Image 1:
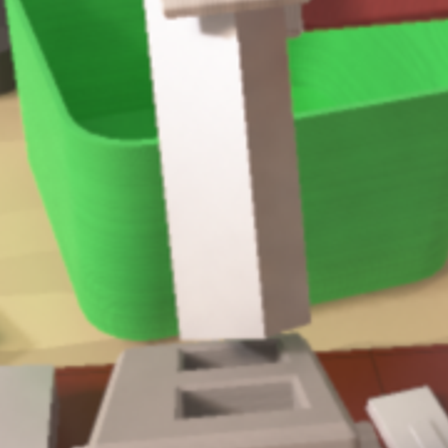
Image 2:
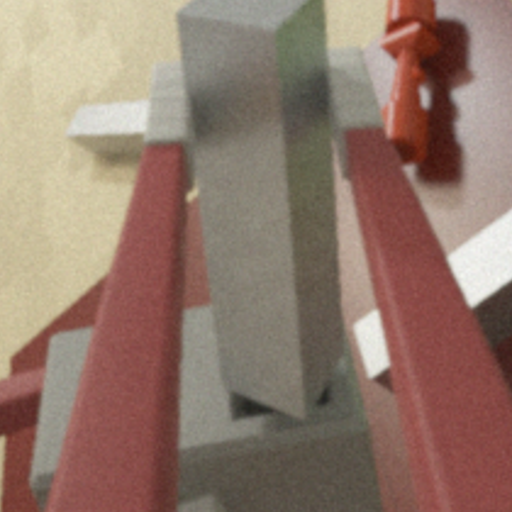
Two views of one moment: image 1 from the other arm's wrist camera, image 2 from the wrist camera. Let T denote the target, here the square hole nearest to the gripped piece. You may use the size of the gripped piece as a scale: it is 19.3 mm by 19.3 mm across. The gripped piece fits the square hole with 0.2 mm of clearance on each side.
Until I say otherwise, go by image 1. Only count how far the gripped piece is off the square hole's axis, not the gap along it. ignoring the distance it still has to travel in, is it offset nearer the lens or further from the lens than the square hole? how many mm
further from the lens, 1.9 mm

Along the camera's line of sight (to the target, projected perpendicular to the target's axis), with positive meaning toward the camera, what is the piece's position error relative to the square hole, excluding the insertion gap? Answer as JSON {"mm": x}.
{"mm": -1.9}

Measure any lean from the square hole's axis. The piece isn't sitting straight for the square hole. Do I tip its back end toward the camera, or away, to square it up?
Toward

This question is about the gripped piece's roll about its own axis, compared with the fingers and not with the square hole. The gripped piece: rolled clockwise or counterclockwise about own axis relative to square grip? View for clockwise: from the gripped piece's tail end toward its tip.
Clockwise

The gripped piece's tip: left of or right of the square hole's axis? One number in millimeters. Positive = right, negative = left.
3.5

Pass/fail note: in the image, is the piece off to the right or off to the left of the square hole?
Off to the right

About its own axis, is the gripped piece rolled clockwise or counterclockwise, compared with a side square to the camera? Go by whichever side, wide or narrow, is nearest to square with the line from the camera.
Clockwise

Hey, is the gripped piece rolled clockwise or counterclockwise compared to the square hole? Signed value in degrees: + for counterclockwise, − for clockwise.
-34
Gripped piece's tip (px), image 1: (246, 331)
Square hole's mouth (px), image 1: (231, 354)
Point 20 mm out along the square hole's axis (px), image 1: (222, 255)
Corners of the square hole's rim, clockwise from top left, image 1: (183, 348), (276, 339), (285, 360), (182, 370)
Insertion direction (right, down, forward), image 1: [0.10, 0.97, 0.22]
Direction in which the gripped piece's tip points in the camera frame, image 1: [0.10, 0.99, 0.13]
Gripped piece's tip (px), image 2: (283, 369)
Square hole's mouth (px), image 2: (276, 370)
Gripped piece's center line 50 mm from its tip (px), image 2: (266, 173)
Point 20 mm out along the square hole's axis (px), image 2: (261, 300)
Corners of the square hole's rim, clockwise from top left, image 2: (228, 343), (314, 327), (328, 400), (235, 417)
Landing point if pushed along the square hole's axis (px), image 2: (286, 382)
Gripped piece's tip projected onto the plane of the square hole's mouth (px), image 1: (248, 350)

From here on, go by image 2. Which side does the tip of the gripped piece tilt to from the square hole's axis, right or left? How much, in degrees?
Left, 5°

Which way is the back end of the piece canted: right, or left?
It's canted right.
